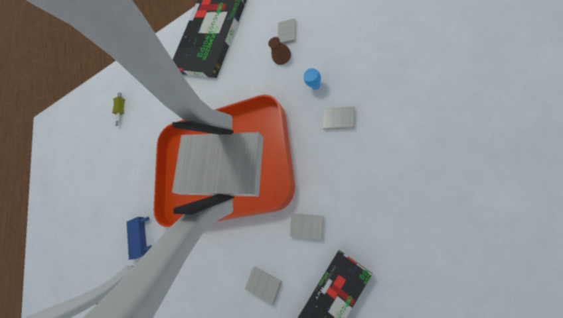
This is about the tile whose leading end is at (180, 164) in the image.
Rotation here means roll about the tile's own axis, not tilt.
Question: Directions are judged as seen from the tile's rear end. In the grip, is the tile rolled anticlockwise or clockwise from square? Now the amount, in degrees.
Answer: 16.4° clockwise

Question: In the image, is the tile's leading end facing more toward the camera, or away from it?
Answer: Away
